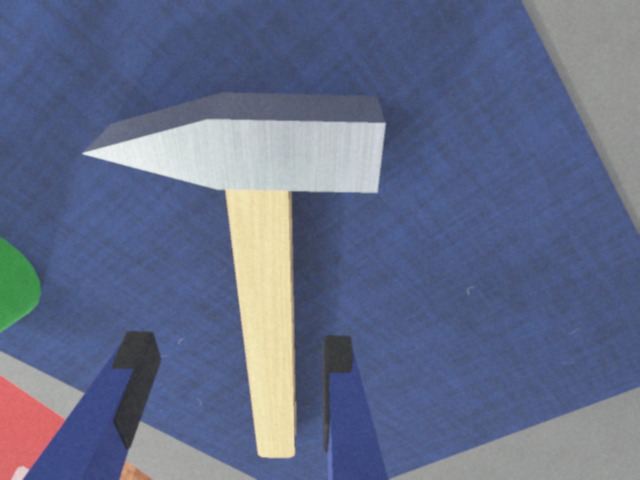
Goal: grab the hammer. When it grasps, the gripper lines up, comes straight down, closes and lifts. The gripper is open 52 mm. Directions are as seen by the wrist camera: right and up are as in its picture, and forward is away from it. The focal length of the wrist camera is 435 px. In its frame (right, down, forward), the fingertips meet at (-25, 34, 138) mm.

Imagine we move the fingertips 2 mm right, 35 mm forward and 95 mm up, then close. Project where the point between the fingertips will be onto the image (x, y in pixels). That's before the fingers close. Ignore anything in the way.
(261, 88)

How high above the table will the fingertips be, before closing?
12 mm

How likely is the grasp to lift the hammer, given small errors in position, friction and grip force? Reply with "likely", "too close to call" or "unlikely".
unlikely

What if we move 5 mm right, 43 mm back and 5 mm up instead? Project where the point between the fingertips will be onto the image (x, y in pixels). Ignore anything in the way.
(229, 374)

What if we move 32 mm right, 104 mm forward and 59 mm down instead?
(333, 407)

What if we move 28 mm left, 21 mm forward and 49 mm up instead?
(174, 198)

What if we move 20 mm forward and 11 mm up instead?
(250, 304)
